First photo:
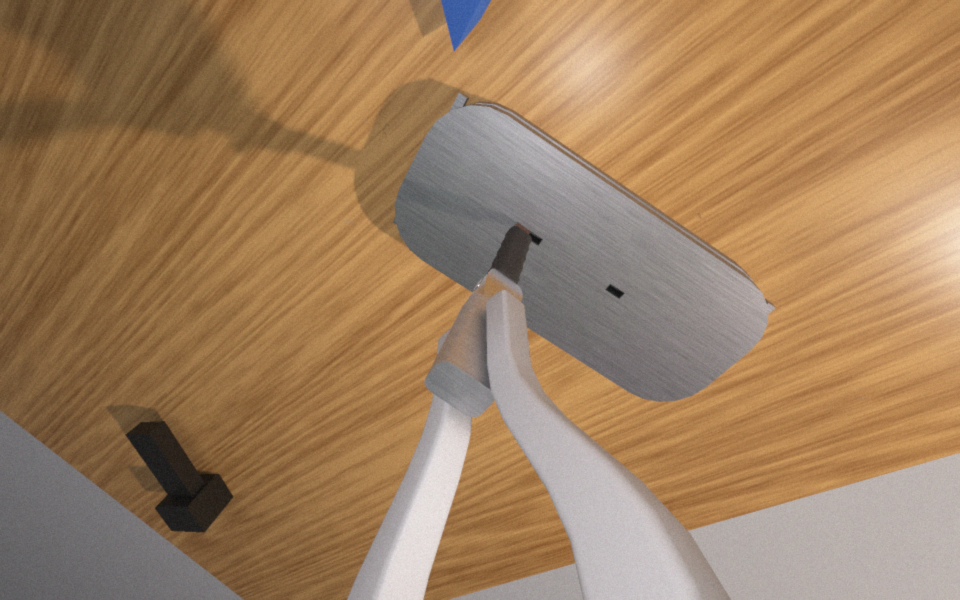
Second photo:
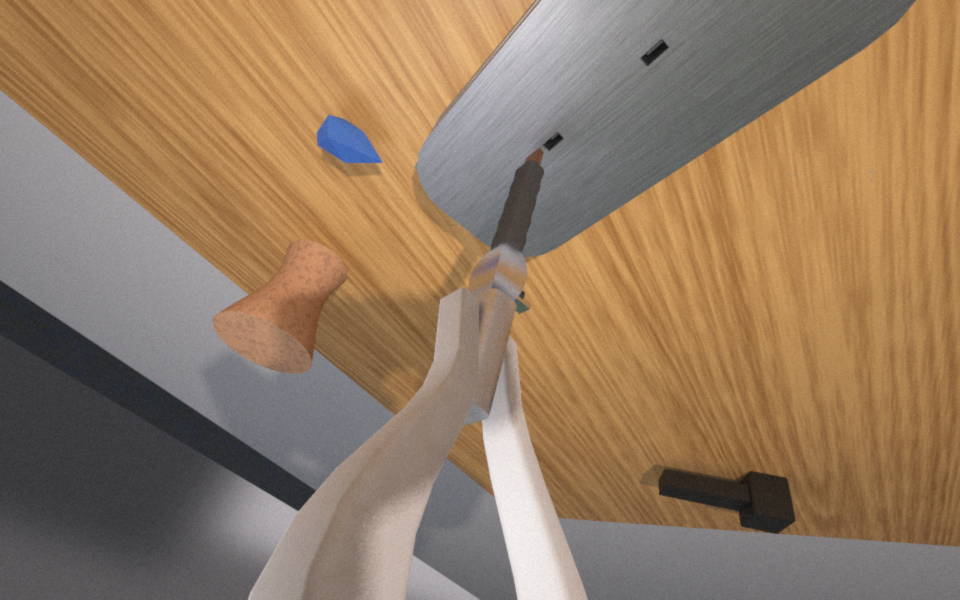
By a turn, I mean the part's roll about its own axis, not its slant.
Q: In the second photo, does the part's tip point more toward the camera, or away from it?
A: away
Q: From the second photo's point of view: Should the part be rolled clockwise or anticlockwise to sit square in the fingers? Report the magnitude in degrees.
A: clockwise, 12°
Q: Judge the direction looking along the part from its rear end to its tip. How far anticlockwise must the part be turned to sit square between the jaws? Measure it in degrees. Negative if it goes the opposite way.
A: -12
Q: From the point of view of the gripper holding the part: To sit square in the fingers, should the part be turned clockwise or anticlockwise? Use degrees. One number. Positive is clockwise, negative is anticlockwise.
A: 12
